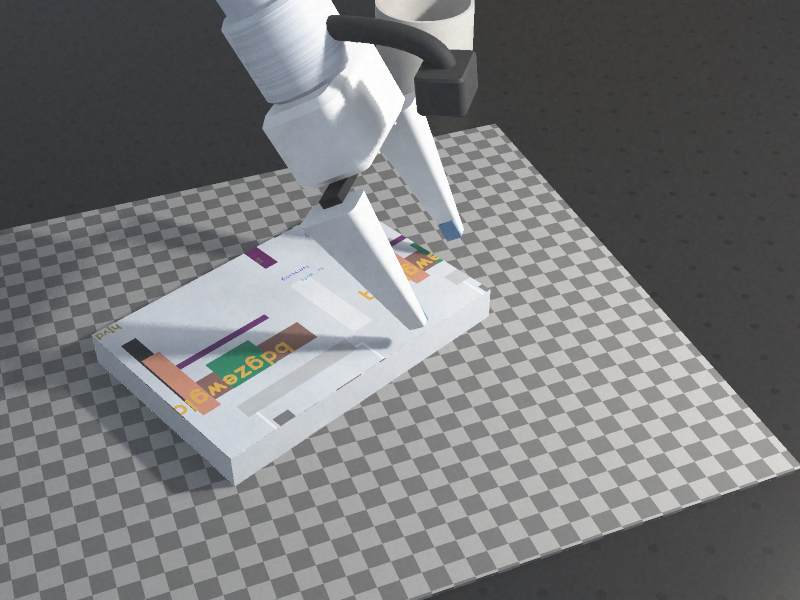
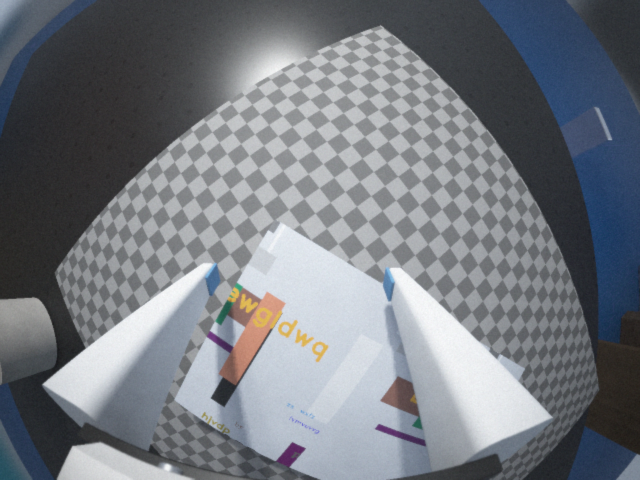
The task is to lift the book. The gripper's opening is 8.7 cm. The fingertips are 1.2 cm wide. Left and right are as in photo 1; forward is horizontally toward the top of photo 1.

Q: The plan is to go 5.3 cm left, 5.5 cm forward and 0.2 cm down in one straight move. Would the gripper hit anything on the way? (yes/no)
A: no
